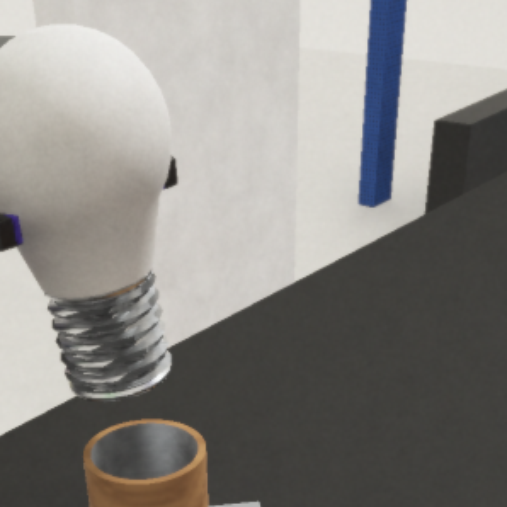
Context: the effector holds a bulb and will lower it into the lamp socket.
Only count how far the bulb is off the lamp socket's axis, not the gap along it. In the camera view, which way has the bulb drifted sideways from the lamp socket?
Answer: To the left
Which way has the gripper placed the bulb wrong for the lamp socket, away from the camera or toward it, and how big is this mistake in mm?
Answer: Away from the camera, 3.8 mm.
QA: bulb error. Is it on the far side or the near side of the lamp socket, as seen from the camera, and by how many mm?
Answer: Far side, 3.8 mm
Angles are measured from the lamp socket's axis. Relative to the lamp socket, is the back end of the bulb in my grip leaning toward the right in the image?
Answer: No
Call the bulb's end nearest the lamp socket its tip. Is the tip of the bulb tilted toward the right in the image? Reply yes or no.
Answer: yes
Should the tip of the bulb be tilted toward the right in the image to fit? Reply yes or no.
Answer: no
